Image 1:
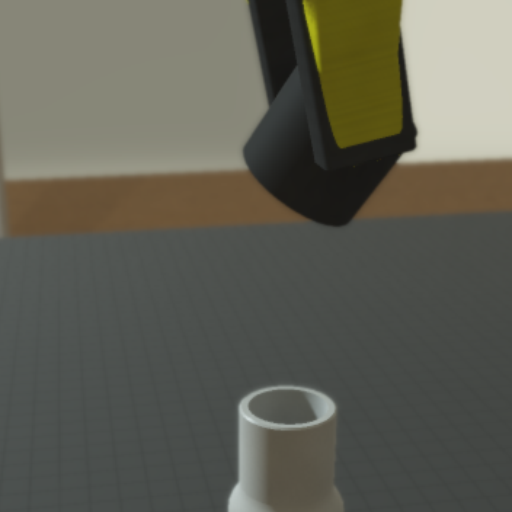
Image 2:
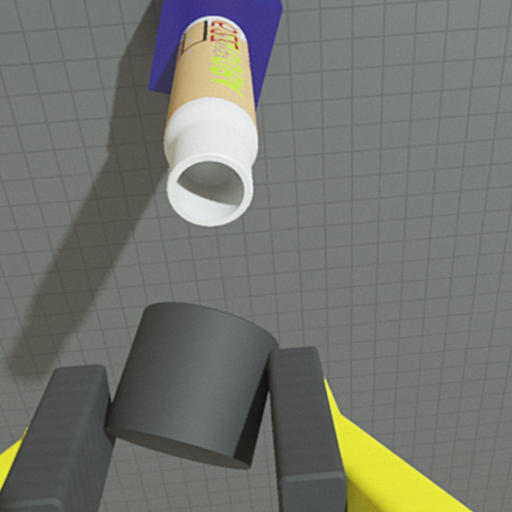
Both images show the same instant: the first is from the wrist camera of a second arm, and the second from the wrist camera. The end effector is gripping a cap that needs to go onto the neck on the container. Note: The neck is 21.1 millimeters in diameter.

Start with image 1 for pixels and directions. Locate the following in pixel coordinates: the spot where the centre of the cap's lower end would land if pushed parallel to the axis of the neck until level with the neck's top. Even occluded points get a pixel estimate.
(292, 403)

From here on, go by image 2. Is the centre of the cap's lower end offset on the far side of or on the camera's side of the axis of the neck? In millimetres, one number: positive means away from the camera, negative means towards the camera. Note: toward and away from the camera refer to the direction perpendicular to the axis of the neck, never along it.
1.1

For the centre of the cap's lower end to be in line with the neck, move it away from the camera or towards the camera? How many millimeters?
Towards, 1.1 mm

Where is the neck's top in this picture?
(209, 191)

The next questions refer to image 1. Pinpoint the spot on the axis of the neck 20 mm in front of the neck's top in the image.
(289, 319)

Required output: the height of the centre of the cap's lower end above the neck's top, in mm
48.4 mm

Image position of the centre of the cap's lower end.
(297, 183)

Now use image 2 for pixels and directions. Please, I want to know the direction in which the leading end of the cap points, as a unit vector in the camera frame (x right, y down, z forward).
[0.22, -0.86, 0.47]

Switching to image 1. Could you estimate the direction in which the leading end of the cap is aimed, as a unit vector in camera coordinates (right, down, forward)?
[-0.51, 0.68, 0.53]

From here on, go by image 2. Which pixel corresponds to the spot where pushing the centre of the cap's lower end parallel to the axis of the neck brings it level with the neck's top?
(213, 195)

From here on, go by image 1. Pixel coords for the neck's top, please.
(288, 406)

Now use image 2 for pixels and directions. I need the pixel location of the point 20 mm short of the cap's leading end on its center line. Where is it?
(179, 440)

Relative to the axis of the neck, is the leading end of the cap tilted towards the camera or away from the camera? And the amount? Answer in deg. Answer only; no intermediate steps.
Towards, 31.6°

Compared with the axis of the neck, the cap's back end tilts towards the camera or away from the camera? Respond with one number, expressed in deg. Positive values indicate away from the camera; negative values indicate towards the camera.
31.6

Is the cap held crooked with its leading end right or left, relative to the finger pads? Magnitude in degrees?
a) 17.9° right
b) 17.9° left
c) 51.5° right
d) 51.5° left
a

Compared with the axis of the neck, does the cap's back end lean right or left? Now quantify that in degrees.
Left, 14.6°

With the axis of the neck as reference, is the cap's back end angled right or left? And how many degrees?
Left, 14.6°

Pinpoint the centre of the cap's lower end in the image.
(211, 329)

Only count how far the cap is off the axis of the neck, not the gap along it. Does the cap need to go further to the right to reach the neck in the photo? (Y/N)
N

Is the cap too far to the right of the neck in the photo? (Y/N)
Y

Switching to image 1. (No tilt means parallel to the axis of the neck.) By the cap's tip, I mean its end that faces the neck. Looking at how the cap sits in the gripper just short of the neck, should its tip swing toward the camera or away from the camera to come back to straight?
Its tip should swing 13.0° toward the camera.

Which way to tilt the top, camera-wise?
Away from the camera.

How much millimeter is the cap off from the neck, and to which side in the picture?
0.9 mm to the right

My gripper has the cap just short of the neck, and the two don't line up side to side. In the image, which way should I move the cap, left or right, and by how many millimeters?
Left, 0.9 mm
